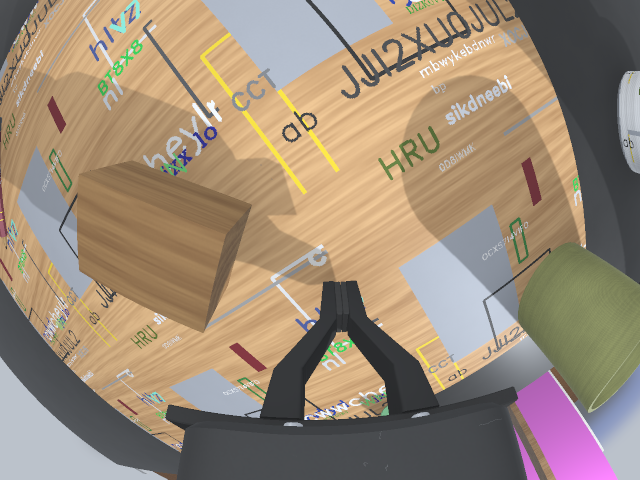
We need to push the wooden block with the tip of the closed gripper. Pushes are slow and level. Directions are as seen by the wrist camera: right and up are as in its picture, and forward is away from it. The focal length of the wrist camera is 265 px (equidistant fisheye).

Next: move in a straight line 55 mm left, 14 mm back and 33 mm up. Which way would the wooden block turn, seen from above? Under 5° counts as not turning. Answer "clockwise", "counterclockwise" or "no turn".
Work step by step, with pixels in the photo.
The push goes from (339, 291) to (212, 219).
In the photo, it goes mostly left.
The center of mass is at (158, 238). Projected to the push's height, it's at (168, 230).
The push's line passes above the center of mass.
Pushing left, above the center of mass, turns it counterclockwise.
Answer: counterclockwise
